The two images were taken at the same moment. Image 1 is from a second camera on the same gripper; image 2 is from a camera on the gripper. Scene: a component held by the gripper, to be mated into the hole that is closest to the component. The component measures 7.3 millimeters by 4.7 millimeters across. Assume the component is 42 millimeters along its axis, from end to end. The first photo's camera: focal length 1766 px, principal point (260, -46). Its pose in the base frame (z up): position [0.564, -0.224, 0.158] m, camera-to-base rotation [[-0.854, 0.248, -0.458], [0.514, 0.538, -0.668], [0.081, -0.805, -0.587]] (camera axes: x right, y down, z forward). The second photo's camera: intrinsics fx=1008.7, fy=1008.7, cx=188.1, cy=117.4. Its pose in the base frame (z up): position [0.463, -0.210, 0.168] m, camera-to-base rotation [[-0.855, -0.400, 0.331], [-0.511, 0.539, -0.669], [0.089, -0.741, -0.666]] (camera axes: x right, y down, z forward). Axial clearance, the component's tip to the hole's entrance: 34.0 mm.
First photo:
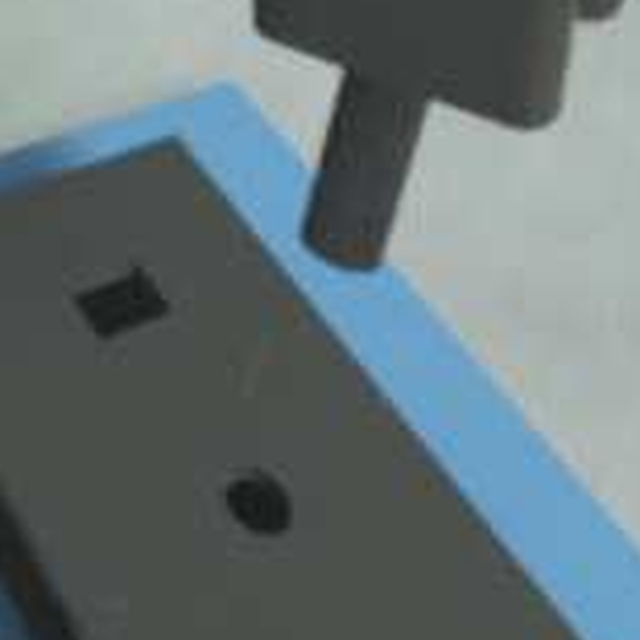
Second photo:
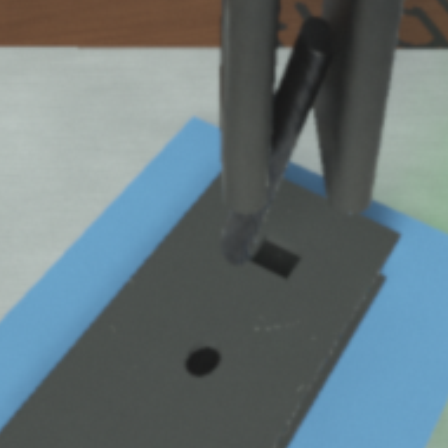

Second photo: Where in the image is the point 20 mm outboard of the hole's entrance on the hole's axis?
(216, 285)
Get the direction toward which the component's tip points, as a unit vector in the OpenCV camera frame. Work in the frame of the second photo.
[-0.21, 0.69, 0.70]
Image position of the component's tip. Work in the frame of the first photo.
(339, 251)
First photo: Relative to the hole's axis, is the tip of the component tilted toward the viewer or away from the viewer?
Toward
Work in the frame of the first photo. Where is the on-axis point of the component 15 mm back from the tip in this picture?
(380, 105)
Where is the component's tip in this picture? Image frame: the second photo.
(234, 246)
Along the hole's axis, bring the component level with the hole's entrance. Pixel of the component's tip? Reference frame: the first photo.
(300, 508)
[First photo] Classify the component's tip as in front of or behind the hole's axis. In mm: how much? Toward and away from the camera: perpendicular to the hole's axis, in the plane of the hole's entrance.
In front, 0.2 mm
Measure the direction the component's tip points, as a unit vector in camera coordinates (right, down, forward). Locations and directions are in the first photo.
[-0.19, 0.84, 0.51]
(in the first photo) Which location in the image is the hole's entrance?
(257, 500)
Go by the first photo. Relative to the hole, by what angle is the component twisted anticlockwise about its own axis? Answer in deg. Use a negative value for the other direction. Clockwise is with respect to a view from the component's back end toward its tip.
31
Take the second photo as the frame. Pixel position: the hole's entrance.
(203, 358)
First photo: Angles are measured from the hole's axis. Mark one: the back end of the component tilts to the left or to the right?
right
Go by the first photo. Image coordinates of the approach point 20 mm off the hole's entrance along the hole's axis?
(276, 356)
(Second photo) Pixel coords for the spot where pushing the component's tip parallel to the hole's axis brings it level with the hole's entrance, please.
(211, 377)
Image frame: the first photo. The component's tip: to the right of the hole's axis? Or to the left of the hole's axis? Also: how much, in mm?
Right, 4.0 mm
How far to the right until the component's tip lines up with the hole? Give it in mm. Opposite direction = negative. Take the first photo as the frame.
-4.0
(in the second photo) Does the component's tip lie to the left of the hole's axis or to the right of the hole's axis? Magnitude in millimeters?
Right, 1.8 mm
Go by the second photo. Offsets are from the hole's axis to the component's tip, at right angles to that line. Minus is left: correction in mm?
-1.8 mm
